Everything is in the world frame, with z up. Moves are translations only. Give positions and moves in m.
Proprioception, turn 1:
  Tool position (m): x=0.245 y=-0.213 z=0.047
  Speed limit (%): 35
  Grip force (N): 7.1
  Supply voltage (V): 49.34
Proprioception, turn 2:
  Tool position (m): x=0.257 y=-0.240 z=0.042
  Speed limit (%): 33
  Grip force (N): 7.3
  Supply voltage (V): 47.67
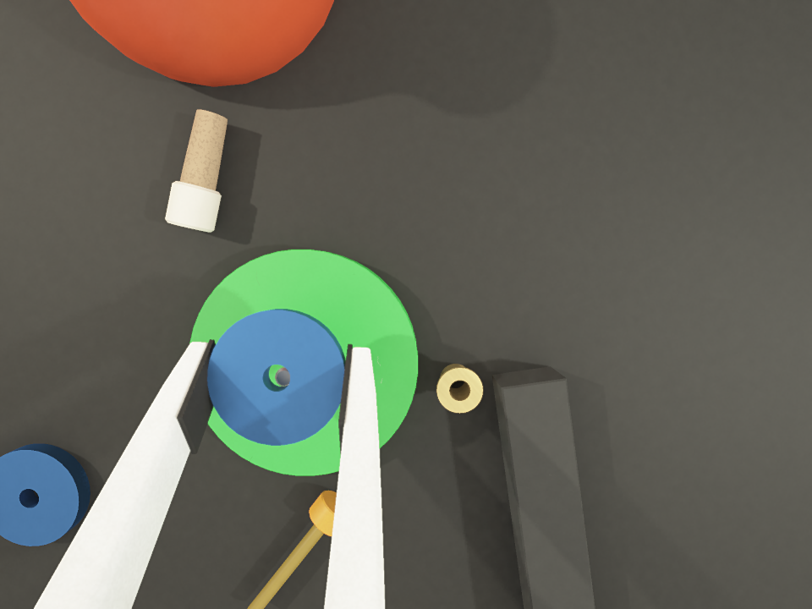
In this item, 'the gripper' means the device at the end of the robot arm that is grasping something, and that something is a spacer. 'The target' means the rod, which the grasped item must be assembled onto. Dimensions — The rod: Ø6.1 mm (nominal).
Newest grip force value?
7.3 N
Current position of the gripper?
x=0.257 y=-0.240 z=0.042
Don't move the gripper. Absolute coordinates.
x=0.257 y=-0.240 z=0.042
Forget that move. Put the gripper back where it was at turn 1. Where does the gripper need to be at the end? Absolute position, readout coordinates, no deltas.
x=0.245 y=-0.213 z=0.047
